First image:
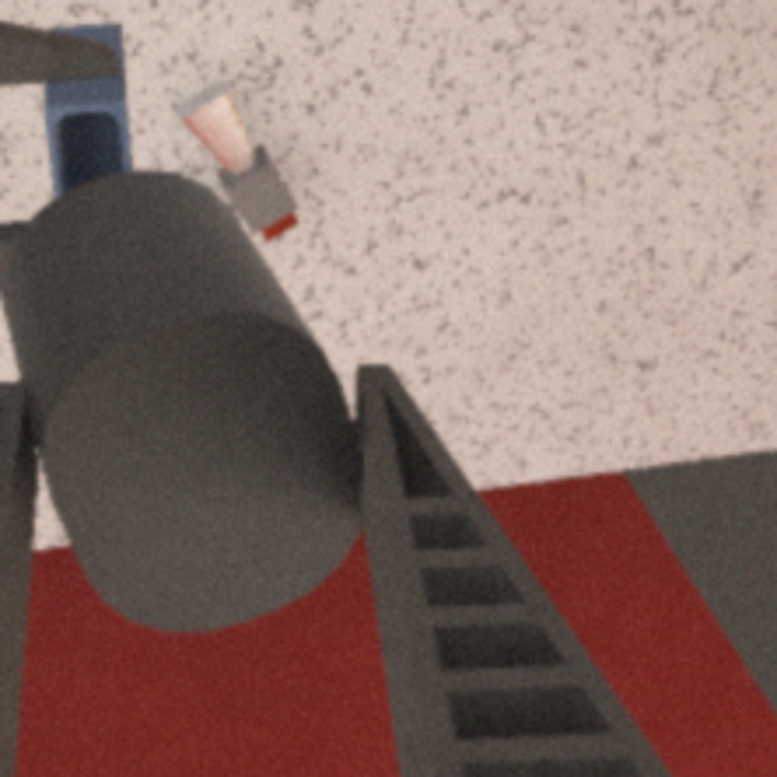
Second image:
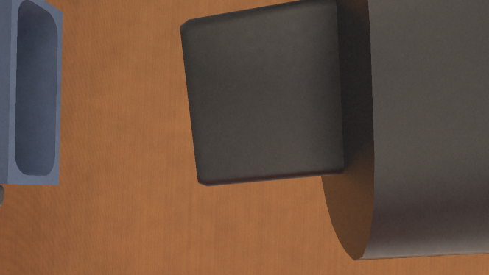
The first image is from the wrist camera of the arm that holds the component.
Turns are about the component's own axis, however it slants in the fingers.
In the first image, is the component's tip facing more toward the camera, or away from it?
away
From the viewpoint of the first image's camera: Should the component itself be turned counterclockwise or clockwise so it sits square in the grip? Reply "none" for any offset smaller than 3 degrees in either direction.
clockwise
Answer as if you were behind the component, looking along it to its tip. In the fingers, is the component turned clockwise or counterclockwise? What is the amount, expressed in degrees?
15 degrees counterclockwise
